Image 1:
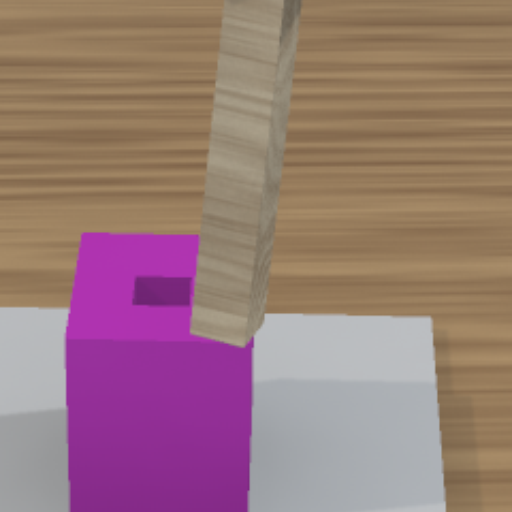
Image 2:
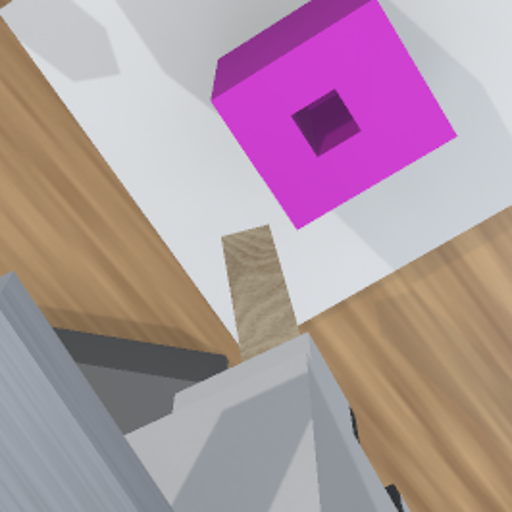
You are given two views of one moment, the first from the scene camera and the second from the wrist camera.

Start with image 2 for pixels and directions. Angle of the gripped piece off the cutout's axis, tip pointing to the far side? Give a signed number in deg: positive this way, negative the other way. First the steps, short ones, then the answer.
If it were straight, the gripped piece would be seen about 23° from end-on
It's seen about 26° from end-on
Its rear end leans 26 - 23 = 3° to the far side, so its tip points to the near side
Final answer: -3
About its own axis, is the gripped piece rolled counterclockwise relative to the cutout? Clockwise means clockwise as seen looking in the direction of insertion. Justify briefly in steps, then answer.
Across its tip, its midline runs from (228, 256) to (272, 245)
Matched to the cutout, that would run from (231, 262) to (269, 239)
So it's rolled about 19° clockwise
Final answer: no
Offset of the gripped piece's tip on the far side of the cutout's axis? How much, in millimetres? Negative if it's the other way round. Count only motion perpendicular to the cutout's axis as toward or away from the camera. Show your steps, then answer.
Image 2: tip at (250, 251), cutout at (326, 123)
Image 1: tip at (226, 330), cutout at (162, 291)
Let g be the gap along the axis, d the offset away from image 2's camera, and s the offset to the right in image 2
s ≈ -17.6 mm
In image 2 it looks 21.9 mm out along the axis: 0.28 g + 0.95 d + 0.15 s = 21.9
In image 1 it looks -6.9 mm out along the axis: 0.86 g - 0.26 d + 0.44 s = -6.9
Solving: g = 8.1 mm, d = 23.5 mm
Final answer: +23.5
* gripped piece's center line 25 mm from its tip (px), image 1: (241, 201)
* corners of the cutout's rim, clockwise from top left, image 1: (135, 276), (191, 277), (189, 306), (132, 305)
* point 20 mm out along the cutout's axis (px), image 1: (161, 196)
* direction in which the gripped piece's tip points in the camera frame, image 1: [-0.11, 0.88, 0.46]
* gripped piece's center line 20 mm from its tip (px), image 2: (260, 296)
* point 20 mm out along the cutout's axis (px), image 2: (332, 152)
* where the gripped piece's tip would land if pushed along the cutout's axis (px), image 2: (250, 236)
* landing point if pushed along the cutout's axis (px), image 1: (226, 369)
